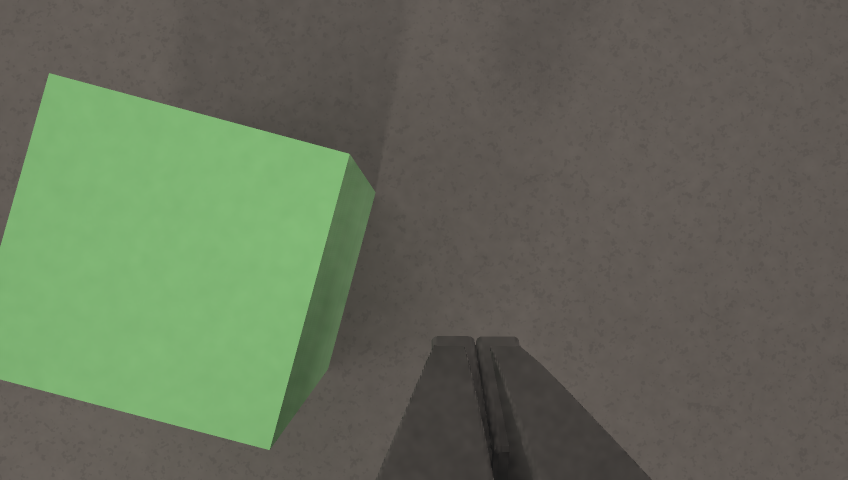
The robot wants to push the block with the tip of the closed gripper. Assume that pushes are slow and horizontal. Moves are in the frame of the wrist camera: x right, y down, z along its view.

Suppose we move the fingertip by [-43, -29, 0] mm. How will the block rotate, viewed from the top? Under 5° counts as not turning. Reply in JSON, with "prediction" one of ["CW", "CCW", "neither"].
{"prediction": "CCW"}
